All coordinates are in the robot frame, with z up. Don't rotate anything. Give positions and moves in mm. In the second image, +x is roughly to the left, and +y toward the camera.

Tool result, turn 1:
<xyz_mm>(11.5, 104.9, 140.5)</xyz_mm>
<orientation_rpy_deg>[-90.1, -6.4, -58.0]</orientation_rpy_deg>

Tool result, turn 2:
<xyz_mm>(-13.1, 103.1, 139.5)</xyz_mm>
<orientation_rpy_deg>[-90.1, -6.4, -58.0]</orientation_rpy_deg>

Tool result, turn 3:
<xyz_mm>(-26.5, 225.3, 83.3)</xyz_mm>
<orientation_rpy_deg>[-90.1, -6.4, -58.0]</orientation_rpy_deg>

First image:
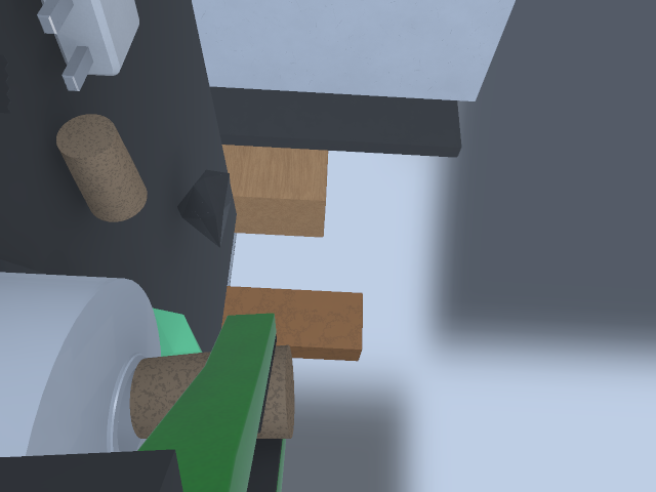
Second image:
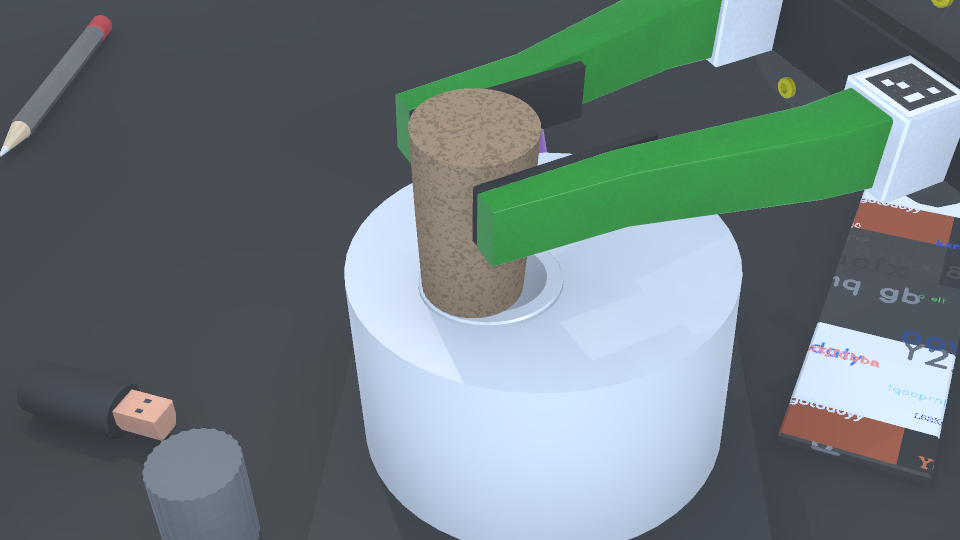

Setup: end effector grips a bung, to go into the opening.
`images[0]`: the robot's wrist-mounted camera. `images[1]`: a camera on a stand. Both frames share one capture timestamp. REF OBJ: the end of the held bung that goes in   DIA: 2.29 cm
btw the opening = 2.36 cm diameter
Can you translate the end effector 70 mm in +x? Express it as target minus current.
(70.0, 0.0, 0.0)

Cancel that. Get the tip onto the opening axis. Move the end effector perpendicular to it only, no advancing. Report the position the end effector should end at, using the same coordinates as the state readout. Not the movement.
(-29.9, 221.8, 83.3)

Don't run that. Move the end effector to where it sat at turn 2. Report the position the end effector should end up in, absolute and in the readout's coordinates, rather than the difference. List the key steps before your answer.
Now at (-26.5, 225.3, 83.3)
Move by (13.4, -122.2, 56.2)
x: -26.5 + 13.4 = -13.1
y: 225.3 - 122.2 = 103.1
z: 83.3 + 56.2 = 139.5
Answer: (-13.1, 103.1, 139.5)
